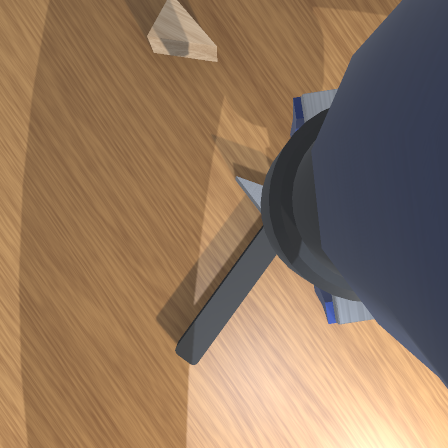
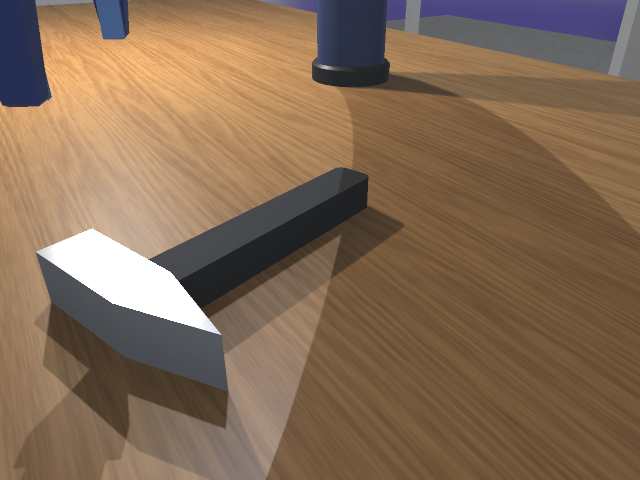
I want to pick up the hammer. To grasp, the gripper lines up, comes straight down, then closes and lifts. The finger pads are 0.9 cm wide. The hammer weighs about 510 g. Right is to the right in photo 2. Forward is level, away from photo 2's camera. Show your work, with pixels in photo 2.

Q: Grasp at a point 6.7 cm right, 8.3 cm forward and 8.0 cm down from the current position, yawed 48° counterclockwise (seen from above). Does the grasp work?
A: Open fingertips: [240, 165] and [369, 204]
Their height above the table: 3.1 cm
Way in: clear.
Between the pads: nothing. They close 1.0 cm short of it.
Answer: No.
